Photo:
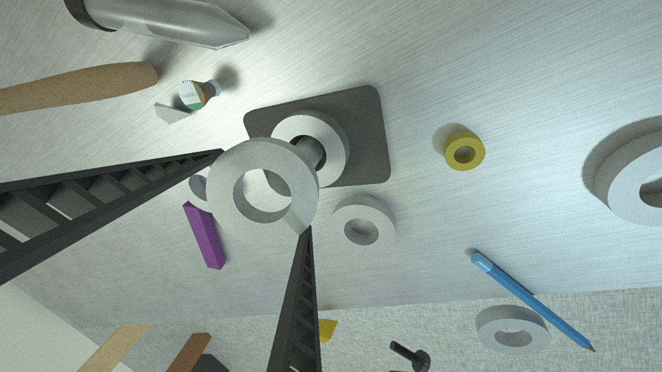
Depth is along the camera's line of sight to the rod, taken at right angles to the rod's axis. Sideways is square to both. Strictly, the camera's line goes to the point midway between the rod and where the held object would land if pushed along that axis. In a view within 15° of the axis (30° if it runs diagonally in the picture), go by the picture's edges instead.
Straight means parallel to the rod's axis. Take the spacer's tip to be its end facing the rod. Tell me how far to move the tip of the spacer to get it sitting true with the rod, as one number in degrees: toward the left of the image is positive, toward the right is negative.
-3°
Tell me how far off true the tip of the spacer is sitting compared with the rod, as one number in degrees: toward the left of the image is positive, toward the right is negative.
3°
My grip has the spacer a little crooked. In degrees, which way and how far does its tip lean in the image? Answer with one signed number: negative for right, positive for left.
3°
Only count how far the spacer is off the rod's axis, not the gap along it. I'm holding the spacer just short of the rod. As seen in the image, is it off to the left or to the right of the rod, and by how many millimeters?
To the left, 4.8 mm
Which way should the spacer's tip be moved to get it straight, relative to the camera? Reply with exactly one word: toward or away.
toward
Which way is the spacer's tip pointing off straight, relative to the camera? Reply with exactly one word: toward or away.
away
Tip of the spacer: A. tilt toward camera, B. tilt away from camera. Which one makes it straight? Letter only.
A
